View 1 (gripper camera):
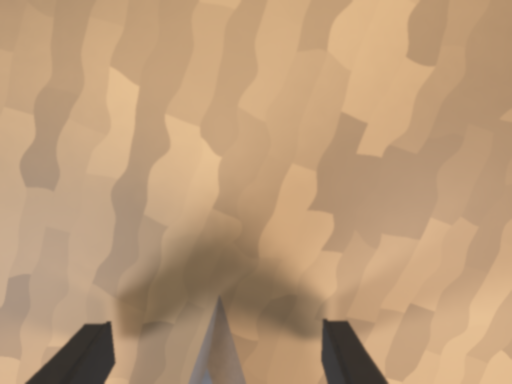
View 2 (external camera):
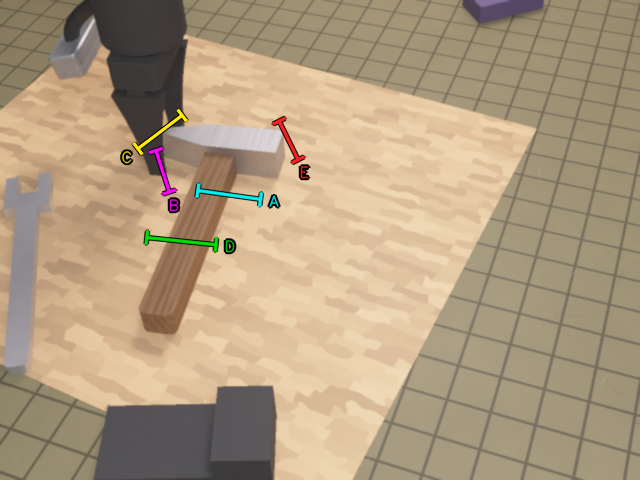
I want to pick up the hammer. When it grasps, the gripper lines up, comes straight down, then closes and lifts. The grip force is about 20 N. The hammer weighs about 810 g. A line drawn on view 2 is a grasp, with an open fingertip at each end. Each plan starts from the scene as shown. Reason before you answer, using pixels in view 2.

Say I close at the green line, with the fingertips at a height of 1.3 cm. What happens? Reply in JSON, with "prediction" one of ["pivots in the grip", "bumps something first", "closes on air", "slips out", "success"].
Open fingertips: (146, 237) and (215, 244)
Way in: clear.
The fingers overlap it by 1.1 cm from their tips.
Width at the pads: 2.9 cm
Once gripped, the pads press on it head-on.
Weight: about 810 g
Center of mass: (226, 157), 10.9 cm horizontally from the middle of where it's gripped
That's more twist than the pads can resist.
Answer: {"prediction": "pivots in the grip"}

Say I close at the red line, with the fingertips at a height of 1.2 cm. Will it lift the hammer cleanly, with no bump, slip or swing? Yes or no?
Open fingertips: (279, 121) and (298, 159)
Way in: clear.
The fingers overlap it by 1.8 cm from their tips.
They only catch its edge, so the first finger pushes it aside.
Answer: No
